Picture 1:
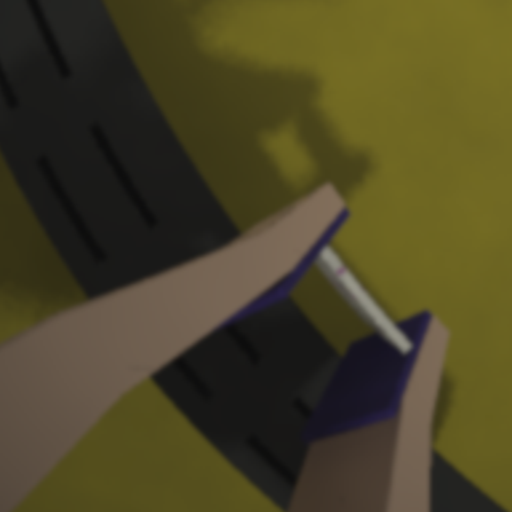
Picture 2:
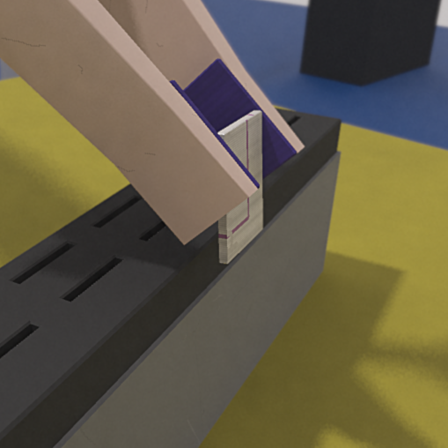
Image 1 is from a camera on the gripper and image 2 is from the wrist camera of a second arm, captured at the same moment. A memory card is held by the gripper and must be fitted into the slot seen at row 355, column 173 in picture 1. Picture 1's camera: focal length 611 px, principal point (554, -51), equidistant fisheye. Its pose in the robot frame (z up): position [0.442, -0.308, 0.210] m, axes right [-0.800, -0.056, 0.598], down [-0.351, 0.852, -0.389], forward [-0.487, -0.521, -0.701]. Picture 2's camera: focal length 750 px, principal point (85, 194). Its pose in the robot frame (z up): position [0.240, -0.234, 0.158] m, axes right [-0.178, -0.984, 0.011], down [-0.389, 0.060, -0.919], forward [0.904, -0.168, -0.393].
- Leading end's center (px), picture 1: (333, 277)
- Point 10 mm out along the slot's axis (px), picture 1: (176, 366)
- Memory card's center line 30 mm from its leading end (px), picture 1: (363, 299)
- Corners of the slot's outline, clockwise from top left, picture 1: (132, 312), (141, 306), (215, 395), (207, 402)
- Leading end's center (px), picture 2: (242, 245)
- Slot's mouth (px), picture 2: (117, 210)
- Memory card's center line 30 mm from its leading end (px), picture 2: (239, 129)
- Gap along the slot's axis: 3.2 mm
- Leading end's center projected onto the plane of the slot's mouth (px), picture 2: (241, 257)
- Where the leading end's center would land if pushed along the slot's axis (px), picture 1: (329, 276)
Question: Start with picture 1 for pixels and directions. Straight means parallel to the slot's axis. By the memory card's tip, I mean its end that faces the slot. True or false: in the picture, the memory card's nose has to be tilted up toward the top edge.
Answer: False
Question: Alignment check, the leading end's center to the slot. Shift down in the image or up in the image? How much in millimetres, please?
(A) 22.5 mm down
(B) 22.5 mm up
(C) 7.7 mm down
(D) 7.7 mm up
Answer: A
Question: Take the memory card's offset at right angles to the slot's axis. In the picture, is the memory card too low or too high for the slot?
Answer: It's too high in the picture.
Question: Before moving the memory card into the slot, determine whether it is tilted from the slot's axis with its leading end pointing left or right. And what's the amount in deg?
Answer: Right, 6 degrees
